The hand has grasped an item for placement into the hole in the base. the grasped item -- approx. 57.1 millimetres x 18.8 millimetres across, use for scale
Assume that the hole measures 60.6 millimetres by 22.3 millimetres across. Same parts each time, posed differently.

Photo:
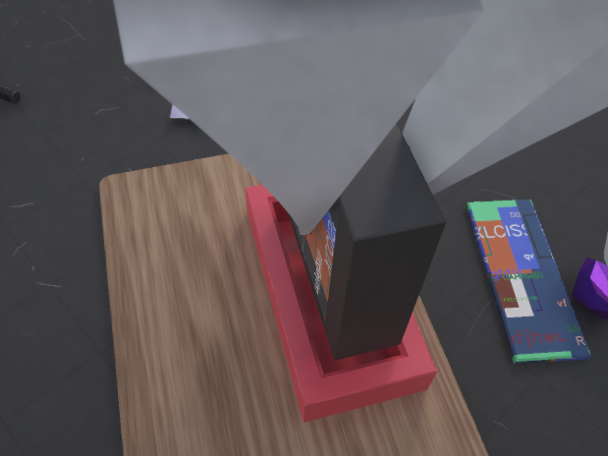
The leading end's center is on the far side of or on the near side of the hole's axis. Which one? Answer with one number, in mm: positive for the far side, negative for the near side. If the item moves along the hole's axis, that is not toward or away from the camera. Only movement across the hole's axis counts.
0

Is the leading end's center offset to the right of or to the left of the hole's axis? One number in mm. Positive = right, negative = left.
1
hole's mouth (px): (331, 269)

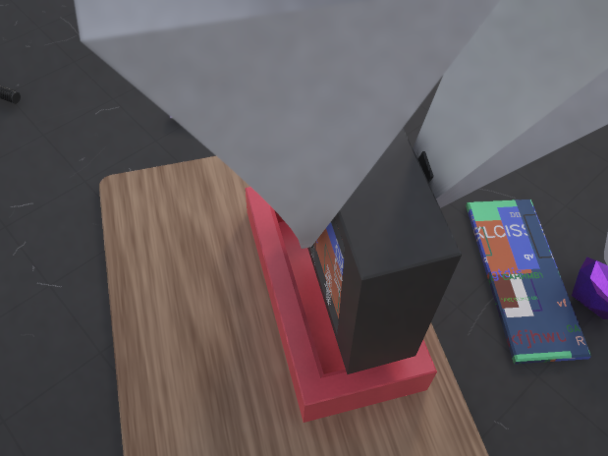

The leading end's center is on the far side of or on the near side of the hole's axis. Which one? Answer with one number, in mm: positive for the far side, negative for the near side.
-4

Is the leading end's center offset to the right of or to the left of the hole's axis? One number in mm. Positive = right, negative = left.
5
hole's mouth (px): (331, 269)

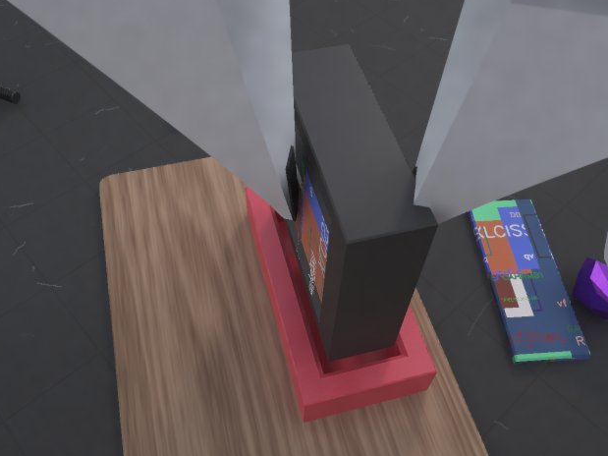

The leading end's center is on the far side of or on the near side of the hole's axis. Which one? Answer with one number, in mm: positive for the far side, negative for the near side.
0

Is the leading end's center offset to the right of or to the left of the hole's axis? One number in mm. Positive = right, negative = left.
0
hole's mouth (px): (331, 269)

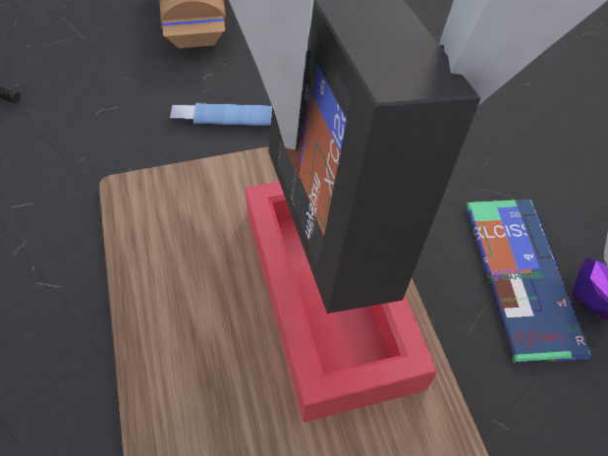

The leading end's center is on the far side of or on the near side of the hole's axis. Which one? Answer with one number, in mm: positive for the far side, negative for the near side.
-1

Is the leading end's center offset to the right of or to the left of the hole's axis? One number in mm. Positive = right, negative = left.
-2
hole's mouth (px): (331, 269)

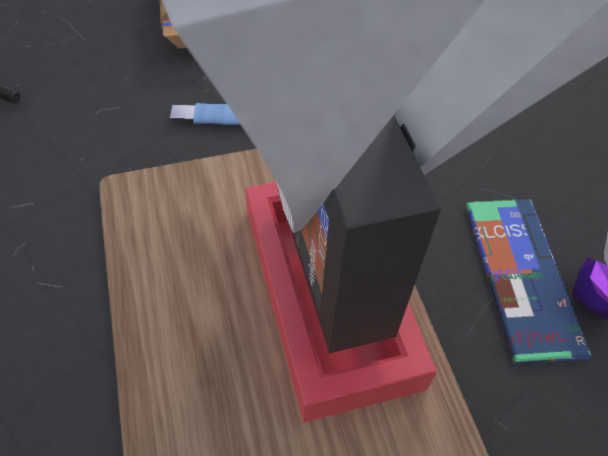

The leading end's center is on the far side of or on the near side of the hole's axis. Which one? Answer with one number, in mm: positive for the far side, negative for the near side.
1

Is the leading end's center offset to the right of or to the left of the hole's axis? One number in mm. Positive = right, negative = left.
0
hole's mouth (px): (331, 269)
